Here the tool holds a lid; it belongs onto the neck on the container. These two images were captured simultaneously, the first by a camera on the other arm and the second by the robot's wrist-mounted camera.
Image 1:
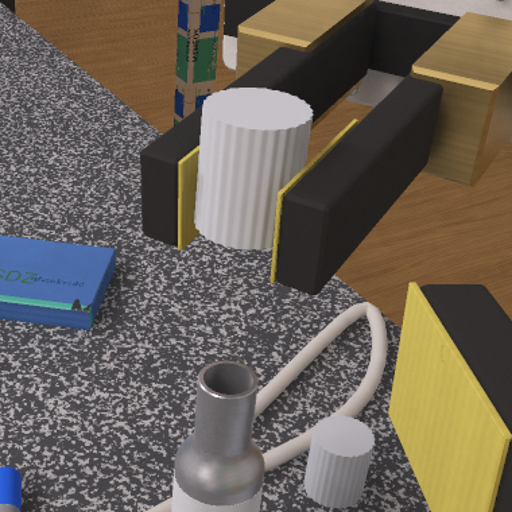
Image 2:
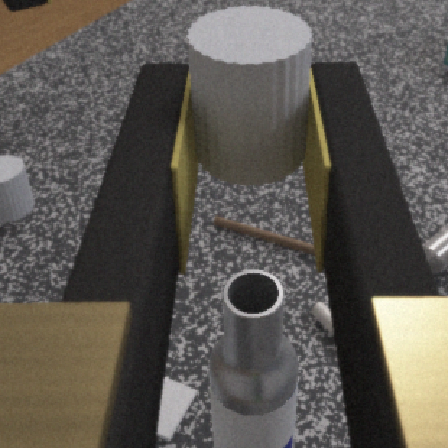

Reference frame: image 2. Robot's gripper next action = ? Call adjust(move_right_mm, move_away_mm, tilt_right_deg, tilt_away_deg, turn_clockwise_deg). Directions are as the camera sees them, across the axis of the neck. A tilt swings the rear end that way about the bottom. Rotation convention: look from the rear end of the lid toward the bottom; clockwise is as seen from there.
adjust(0.3, 0.0, 0, 1, 0)
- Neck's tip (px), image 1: (228, 378)
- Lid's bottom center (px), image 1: (244, 224)
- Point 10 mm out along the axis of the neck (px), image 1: (231, 342)
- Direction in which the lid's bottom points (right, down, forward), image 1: [-0.04, 0.79, 0.61]
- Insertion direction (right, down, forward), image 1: [-0.03, 0.79, 0.62]
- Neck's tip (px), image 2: (253, 292)
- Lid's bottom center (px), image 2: (251, 149)
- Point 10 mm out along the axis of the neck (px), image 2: (253, 260)
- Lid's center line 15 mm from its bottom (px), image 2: (250, 78)
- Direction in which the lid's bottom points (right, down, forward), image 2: [0.00, 0.82, 0.58]
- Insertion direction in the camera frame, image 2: [-0.01, 0.83, 0.57]
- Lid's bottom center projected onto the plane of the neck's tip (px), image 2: (252, 292)
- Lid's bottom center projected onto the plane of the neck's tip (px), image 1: (229, 379)
